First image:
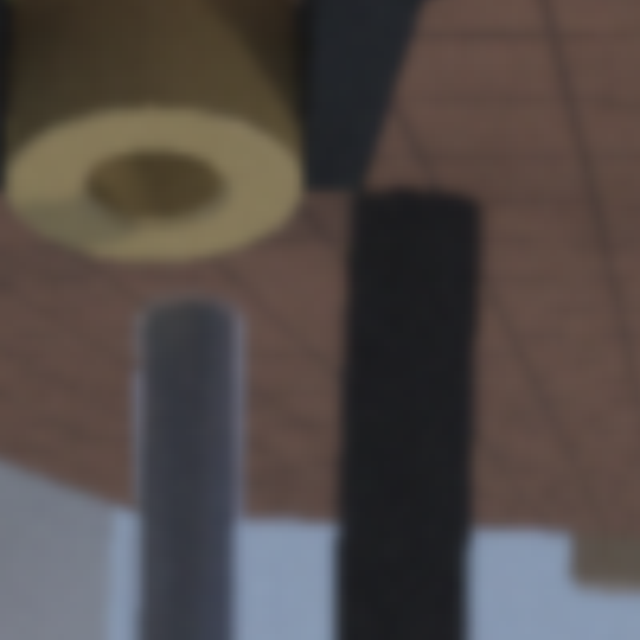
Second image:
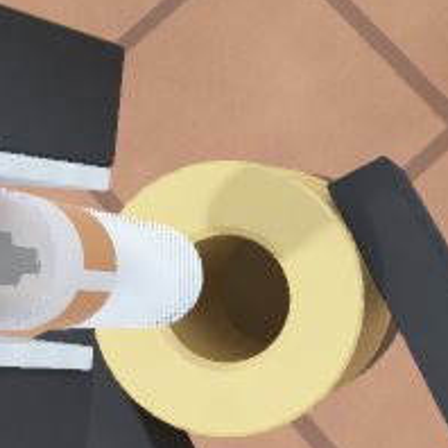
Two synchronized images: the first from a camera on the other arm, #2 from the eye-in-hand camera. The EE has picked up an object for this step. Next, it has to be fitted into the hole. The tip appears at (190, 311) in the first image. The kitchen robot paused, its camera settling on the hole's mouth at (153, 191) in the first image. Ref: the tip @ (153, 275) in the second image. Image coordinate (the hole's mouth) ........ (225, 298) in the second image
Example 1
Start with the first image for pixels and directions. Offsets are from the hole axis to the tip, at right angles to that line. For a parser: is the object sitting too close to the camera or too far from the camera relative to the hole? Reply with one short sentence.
It is too far from the camera.
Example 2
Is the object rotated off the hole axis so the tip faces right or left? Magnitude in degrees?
right, 1°
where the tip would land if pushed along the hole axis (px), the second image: (174, 273)
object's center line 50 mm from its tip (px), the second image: (19, 262)
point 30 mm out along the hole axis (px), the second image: (170, 310)
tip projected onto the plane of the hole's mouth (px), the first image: (189, 215)
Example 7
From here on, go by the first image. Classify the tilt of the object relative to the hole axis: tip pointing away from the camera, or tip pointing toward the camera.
toward
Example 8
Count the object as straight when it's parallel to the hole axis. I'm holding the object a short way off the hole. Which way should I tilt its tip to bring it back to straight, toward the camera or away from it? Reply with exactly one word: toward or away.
away
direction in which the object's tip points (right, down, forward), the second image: [0.19, 0.05, 0.98]
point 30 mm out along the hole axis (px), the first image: (151, 475)
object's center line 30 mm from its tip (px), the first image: (186, 610)
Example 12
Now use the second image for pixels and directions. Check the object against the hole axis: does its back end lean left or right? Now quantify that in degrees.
0°
